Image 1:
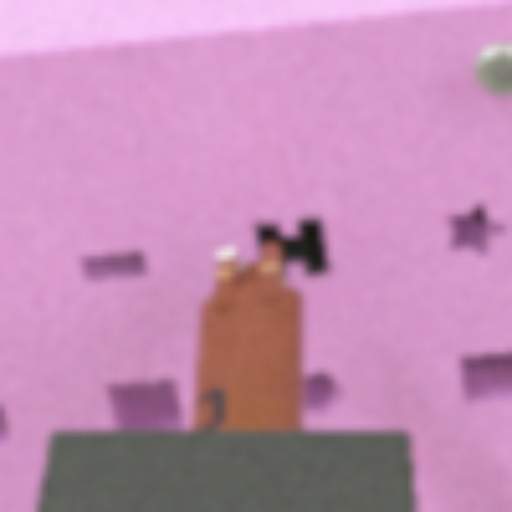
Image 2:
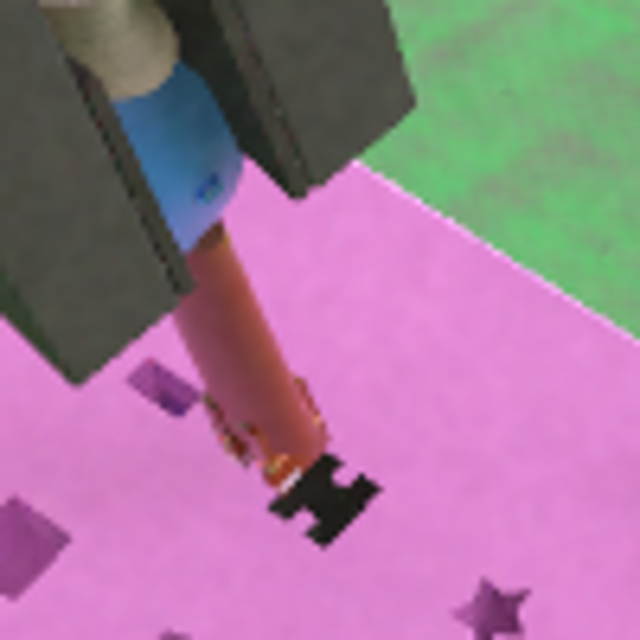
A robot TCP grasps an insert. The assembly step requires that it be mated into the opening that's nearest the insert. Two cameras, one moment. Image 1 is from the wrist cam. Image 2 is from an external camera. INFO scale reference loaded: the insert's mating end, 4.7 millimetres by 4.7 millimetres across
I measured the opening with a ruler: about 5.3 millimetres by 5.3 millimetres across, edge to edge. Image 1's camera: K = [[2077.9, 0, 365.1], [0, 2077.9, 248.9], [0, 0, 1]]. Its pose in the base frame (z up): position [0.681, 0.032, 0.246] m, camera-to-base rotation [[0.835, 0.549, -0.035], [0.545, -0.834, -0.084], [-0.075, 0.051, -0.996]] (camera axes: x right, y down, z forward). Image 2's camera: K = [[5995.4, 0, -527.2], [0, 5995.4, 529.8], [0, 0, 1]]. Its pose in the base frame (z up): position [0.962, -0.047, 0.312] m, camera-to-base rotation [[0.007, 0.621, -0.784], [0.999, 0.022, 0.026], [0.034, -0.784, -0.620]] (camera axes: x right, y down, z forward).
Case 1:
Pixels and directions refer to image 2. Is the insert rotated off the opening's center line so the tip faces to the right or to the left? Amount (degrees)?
1° left
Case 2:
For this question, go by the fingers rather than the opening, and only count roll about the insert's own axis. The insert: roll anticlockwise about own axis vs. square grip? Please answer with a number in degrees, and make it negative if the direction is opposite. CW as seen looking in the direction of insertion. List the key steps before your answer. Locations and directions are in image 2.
Across its tip, its midline runs from (255, 478) to (305, 424)
Square in the fingers, that would run from (251, 475) to (309, 427)
So it's rolled about 9° anticlockwise
So: +9
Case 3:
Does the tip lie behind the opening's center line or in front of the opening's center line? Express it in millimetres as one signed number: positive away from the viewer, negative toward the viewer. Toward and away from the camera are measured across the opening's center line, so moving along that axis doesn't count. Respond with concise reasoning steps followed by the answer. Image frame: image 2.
Image 2: tip at (280, 451), opening at (324, 498)
Image 1: tip at (253, 270), opening at (292, 249)
Let g be the gap along the axis, d the offset away from image 2's camera, and s the offset to the right in image 2
s ≈ -1.1 mm
In image 2 it looks 3.8 mm out along the axis: 0.55 g + 0.83 d = 3.8
In image 1 it looks 1.9 mm out along the axis: 0.55 g - 0.18 d - 0.82 s = 1.9
Solving: g = 2.7 mm, d = 2.8 mm
So: +2.8
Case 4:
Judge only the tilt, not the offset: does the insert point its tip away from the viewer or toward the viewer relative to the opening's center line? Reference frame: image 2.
away
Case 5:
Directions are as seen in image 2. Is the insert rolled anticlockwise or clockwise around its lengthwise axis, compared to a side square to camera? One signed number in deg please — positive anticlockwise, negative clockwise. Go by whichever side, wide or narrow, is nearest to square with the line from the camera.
+27
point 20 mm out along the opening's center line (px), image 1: (280, 405)
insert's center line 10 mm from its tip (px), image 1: (250, 346)
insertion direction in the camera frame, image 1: [0.01, -0.54, 0.84]
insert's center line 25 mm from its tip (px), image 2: (184, 244)
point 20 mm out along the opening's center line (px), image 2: (240, 331)
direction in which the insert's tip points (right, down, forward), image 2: [0.33, 0.47, 0.82]
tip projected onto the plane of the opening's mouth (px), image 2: (291, 473)
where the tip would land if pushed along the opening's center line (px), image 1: (255, 251)
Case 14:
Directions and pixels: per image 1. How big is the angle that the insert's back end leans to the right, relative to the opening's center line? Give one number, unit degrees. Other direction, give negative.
+2
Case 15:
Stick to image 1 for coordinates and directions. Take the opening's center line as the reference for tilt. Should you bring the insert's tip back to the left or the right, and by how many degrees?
The right, 2°
